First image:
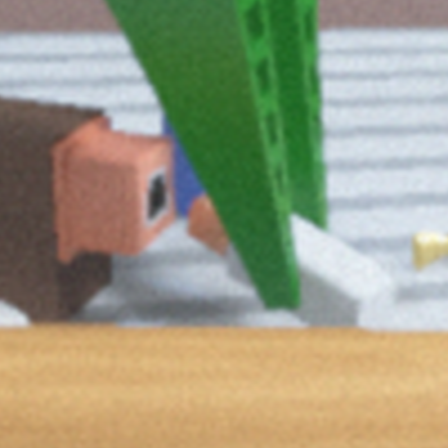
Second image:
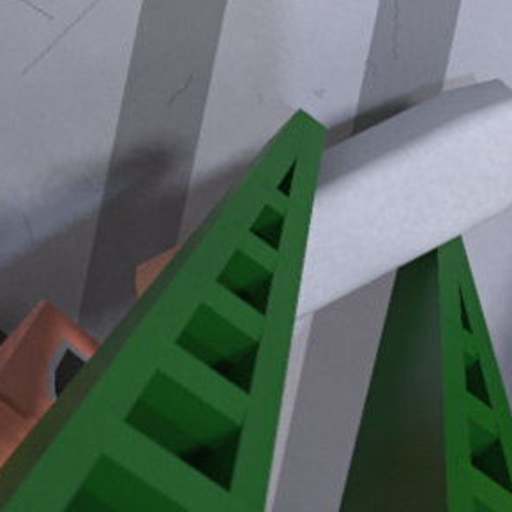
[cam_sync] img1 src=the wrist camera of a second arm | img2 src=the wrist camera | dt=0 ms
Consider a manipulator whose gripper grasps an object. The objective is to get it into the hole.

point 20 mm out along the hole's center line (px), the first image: (259, 208)
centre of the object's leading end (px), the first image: (202, 211)
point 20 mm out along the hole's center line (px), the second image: (222, 244)
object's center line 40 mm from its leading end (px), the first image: (361, 306)
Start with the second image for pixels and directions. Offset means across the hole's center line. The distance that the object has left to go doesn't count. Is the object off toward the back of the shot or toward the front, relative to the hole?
Toward the back
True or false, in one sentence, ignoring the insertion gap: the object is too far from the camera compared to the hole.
True, it is too far from the camera.
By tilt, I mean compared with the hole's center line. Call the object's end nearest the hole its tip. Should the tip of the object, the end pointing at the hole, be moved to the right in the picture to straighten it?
Yes
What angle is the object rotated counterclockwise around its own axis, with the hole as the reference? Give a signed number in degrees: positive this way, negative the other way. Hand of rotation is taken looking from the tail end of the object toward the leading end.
4.9
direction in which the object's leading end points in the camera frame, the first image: [-0.79, -0.46, 0.40]
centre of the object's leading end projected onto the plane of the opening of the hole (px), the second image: (91, 379)
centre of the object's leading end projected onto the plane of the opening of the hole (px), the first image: (157, 205)
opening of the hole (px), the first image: (156, 195)
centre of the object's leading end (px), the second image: (149, 314)
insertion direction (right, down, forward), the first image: [-0.98, -0.13, 0.11]
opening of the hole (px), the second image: (89, 393)
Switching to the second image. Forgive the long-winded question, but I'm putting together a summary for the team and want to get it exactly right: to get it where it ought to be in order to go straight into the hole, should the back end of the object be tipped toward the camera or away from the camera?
Toward
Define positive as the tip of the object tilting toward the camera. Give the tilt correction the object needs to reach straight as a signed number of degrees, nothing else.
-15.9
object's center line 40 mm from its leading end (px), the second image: (497, 137)
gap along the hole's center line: 8.9 mm
